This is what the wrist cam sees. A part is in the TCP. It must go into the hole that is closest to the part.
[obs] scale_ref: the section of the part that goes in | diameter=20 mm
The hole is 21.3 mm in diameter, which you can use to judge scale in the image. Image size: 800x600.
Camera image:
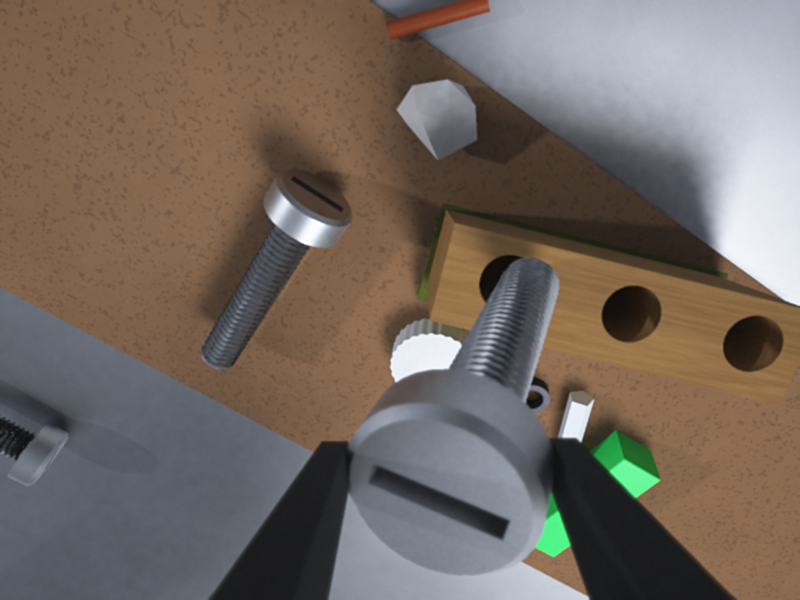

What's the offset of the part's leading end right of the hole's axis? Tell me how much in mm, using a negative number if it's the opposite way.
6.1

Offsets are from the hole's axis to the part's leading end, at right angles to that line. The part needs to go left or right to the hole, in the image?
Left

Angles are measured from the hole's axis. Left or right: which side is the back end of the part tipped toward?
Left

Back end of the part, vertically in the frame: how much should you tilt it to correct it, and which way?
10°, up

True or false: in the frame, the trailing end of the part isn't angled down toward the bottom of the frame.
False

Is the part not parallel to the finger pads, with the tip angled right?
yes

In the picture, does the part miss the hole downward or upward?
It misses upward in the picture.

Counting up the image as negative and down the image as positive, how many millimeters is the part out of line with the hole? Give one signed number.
-1.9 mm

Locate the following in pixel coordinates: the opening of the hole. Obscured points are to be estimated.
[508, 284]

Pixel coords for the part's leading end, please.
[530, 283]

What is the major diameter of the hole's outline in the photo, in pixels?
60 px

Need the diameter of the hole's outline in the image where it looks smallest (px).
57 px

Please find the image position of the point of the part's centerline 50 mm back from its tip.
[503, 346]

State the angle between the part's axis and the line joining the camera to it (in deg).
22°

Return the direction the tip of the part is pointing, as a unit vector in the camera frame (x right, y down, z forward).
[0.34, -0.37, 0.86]

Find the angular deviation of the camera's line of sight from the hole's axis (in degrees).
14°

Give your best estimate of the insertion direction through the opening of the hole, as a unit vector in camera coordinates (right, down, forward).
[0.04, -0.22, 0.97]

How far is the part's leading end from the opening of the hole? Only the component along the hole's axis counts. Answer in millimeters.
Hard to tell when looking along the axis: probably 0 to 22 mm. A side view would settle it.

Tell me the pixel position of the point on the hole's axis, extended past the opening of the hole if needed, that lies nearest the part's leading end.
[512, 288]

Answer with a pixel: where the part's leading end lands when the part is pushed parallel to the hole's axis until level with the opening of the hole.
[526, 279]

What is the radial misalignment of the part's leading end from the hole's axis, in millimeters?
6.4 mm
